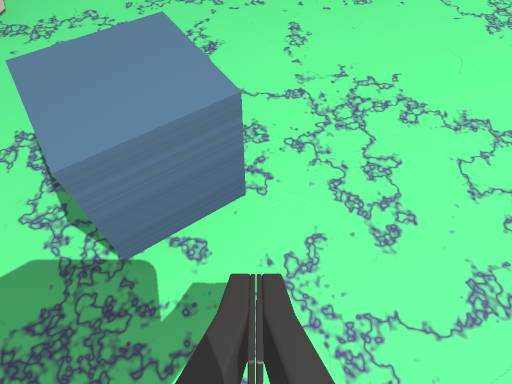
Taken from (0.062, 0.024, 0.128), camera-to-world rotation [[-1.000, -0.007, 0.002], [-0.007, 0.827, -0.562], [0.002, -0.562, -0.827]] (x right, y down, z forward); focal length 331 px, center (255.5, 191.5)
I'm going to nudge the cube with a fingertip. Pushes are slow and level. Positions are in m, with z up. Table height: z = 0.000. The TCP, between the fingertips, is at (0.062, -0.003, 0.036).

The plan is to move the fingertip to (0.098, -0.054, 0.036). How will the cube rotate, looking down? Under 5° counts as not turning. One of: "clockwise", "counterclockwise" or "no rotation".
no rotation
